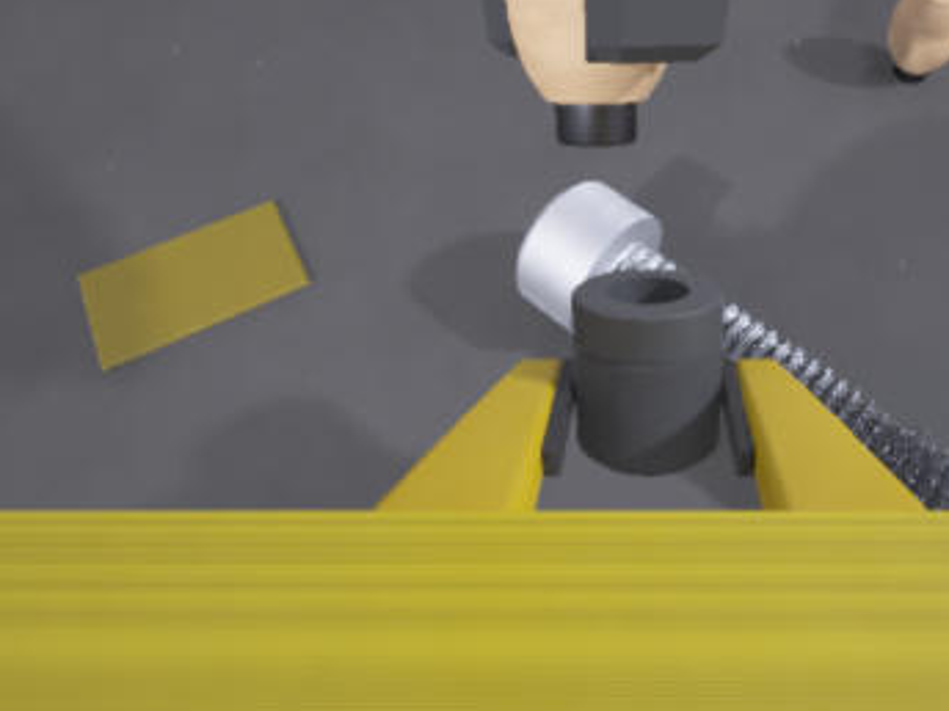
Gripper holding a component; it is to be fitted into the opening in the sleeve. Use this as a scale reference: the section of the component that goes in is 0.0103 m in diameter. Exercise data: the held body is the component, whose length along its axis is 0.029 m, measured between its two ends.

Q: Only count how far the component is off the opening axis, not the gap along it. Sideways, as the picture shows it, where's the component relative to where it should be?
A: Too far left
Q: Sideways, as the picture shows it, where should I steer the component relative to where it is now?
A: Further right
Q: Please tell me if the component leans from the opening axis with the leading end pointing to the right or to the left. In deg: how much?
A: 0°
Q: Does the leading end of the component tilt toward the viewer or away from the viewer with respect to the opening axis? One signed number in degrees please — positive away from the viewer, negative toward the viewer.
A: 0
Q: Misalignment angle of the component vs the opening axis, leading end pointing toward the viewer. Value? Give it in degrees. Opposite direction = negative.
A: 0
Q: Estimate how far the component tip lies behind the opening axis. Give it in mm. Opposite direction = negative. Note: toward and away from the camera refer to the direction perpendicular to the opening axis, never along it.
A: -2
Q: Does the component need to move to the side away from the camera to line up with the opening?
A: Yes
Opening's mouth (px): (647, 290)
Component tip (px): (597, 141)
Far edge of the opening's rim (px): (646, 277)
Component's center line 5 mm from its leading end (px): (596, 100)
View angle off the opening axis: 71°
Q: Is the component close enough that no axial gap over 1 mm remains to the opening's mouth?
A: No
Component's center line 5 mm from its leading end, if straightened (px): (596, 100)
